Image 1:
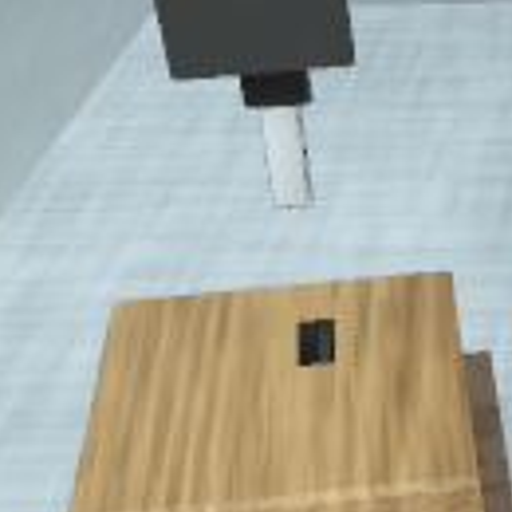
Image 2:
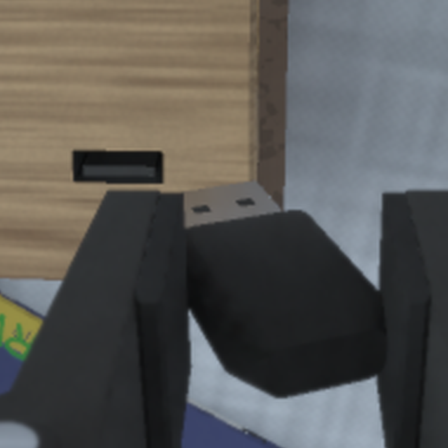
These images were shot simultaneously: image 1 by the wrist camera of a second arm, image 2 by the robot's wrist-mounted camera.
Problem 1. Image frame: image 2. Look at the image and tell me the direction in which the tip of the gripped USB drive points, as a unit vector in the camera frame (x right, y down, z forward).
[-0.35, -0.37, 0.86]
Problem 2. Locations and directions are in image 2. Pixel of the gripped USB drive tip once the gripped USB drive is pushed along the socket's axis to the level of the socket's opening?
(215, 163)
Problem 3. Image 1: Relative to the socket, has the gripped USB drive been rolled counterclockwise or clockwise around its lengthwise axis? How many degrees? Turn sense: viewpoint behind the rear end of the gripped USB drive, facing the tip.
counterclockwise, 1 degree
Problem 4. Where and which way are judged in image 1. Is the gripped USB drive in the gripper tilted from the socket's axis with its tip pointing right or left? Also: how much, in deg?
left, 2 degrees
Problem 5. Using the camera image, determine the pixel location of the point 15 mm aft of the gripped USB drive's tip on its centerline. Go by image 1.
(276, 80)
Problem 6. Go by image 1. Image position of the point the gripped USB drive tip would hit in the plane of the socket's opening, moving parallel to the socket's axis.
(310, 297)
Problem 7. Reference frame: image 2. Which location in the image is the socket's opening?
(117, 167)
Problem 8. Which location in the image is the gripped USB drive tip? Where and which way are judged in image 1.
(294, 205)
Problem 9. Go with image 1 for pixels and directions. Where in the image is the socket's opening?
(316, 341)
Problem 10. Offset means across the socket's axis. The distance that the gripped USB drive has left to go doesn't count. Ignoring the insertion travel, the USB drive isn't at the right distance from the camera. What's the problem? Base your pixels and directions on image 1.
It's too far from the camera.
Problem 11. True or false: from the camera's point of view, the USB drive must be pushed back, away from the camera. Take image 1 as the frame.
False
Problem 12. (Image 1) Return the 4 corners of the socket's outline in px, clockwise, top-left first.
(297, 321), (335, 317), (335, 362), (296, 366)
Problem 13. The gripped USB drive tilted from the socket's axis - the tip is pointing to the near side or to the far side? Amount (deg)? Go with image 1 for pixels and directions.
near side, 21 degrees
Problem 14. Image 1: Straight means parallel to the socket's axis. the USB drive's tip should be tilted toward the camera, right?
no
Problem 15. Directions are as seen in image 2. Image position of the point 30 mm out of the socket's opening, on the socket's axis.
(78, 277)
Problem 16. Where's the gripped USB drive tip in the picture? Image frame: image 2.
(209, 203)
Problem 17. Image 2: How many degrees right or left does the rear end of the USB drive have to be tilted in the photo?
20° left.
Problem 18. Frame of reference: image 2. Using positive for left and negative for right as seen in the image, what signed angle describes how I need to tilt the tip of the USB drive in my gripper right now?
-20°
